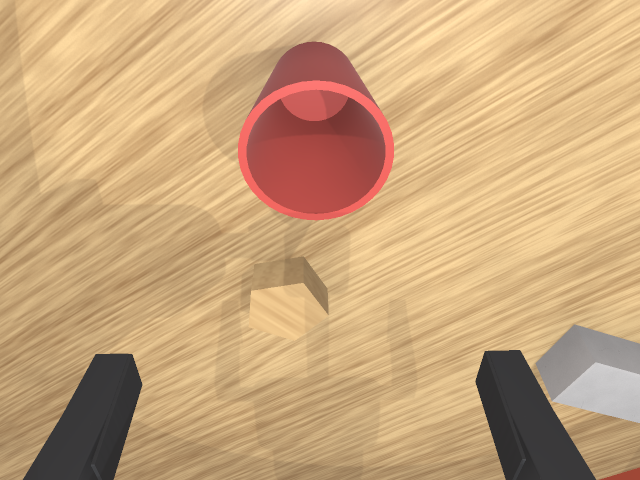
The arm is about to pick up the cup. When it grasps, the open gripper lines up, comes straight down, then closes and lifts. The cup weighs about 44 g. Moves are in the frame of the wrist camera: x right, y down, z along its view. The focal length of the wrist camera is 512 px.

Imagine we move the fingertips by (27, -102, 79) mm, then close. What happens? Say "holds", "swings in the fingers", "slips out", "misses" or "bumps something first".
bumps something first

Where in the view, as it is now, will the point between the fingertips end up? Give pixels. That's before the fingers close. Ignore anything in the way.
(376, 89)
